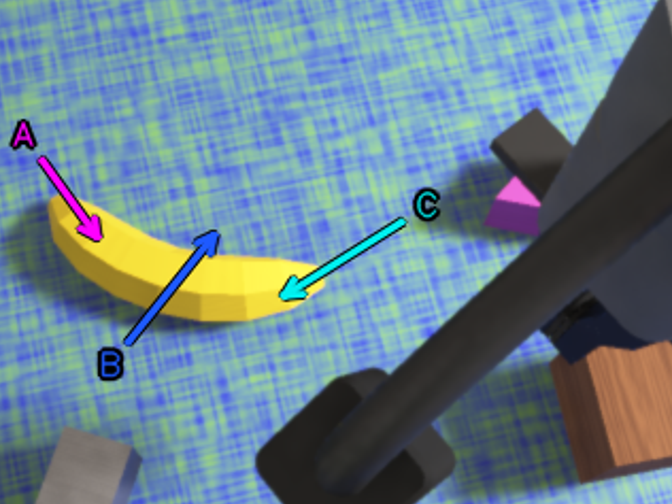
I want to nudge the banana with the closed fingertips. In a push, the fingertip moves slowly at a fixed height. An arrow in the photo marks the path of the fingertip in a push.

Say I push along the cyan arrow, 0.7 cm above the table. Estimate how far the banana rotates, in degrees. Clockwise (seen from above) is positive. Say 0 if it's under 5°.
13
